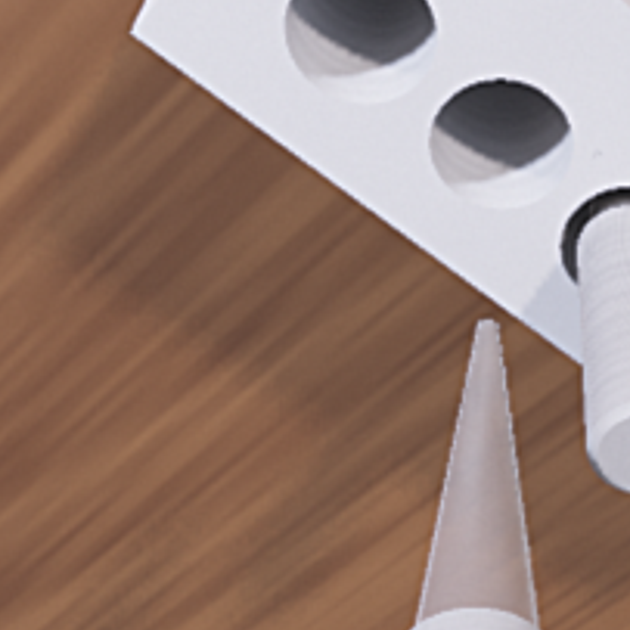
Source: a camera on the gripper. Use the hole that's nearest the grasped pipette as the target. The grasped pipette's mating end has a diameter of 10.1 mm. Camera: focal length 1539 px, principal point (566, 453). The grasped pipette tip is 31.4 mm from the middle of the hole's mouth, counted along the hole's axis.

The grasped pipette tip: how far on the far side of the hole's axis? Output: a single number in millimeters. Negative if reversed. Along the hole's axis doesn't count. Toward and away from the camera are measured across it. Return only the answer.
3.4
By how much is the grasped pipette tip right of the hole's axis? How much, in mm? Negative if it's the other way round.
-0.9
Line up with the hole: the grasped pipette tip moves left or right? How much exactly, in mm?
right, 0.9 mm
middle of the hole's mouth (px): (501, 145)
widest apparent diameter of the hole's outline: 145 px
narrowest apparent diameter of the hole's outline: 130 px
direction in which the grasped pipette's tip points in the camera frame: [-0.02, -0.63, 0.77]
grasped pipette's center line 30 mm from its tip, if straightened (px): (480, 531)
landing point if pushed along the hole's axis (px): (492, 171)
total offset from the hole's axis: 3.5 mm
